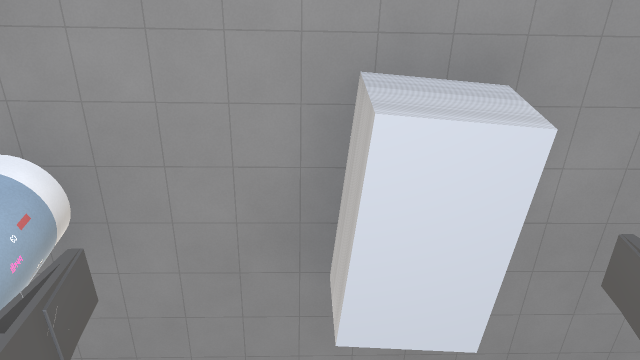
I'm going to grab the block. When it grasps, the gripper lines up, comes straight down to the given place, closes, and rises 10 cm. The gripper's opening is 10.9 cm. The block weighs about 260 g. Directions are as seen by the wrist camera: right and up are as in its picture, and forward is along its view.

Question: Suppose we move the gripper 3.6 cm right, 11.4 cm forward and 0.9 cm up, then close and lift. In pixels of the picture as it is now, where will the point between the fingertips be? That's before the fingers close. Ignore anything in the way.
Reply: [418, 202]

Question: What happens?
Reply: It's held firmly, and lifts cleanly.

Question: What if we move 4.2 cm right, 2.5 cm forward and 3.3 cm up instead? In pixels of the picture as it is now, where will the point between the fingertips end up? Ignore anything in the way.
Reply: [508, 122]

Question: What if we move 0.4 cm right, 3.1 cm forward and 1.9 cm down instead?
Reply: [362, 318]
